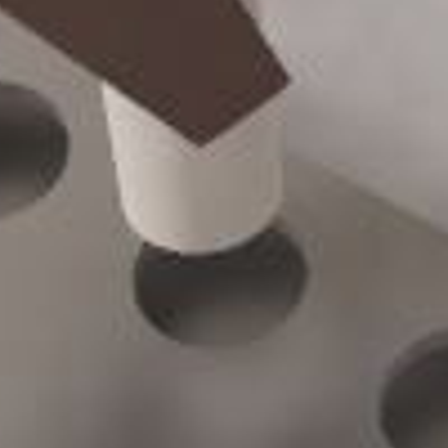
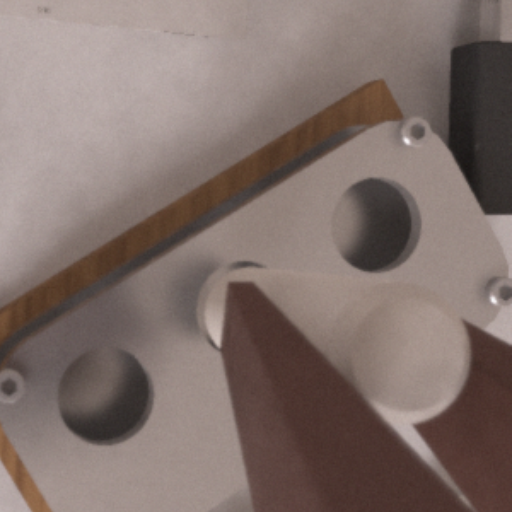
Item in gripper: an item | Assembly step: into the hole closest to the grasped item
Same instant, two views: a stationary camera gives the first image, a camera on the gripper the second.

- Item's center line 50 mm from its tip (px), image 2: (375, 346)
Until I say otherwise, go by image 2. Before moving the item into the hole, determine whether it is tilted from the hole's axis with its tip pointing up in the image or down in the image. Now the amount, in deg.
Down, 1 degree
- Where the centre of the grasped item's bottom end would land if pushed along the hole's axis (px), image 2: (227, 306)
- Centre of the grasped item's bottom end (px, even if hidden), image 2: (248, 313)
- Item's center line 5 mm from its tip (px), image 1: (200, 174)
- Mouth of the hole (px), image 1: (220, 273)
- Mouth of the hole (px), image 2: (243, 309)
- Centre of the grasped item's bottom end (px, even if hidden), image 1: (204, 203)
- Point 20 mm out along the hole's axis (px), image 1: (200, 176)
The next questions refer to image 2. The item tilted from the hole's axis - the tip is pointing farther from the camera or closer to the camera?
Farther
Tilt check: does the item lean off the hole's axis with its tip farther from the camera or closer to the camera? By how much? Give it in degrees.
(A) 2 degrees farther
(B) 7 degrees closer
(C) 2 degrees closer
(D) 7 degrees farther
D
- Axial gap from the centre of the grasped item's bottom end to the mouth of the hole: 9.6 mm
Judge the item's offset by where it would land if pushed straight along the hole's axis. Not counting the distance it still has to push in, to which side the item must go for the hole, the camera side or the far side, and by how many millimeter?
To the far side, 3.5 mm.
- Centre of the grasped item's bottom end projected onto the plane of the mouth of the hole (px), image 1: (213, 249)
